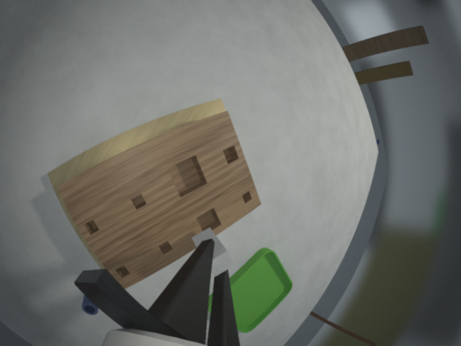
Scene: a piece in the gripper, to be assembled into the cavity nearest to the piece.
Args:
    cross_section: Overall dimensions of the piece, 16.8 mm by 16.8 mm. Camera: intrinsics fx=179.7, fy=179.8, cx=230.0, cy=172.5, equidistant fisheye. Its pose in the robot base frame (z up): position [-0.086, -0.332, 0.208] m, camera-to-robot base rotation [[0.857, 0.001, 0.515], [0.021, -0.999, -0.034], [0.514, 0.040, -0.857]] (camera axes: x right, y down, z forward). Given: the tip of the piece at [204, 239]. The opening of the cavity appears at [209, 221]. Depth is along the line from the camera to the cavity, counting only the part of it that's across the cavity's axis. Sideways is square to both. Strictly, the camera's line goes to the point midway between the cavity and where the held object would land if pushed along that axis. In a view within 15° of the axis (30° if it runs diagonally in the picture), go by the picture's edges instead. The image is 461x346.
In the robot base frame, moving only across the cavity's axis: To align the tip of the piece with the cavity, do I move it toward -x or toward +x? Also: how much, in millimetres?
7.5 mm +x
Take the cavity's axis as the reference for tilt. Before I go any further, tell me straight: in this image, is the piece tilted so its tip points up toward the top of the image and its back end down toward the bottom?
Yes
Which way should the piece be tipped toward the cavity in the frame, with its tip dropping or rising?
dropping
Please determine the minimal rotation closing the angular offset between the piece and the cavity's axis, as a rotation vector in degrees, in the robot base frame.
[-11, 3, 0]
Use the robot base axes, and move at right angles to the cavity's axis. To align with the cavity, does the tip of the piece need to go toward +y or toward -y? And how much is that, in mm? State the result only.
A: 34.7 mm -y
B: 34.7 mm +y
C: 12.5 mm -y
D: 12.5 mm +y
D
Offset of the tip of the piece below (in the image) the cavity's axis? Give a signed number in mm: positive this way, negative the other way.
14.3
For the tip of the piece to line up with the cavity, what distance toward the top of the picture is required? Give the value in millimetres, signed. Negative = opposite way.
14.3
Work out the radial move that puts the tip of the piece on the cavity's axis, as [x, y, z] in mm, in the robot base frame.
[7.5, 12.5, 0.0]
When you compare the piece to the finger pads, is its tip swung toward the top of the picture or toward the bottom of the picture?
up
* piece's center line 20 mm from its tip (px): [213, 253]
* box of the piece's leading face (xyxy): [191, 227, 217, 250]
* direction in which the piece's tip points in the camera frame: [-0.45, -0.24, 0.86]
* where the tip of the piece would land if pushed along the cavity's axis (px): [201, 236]
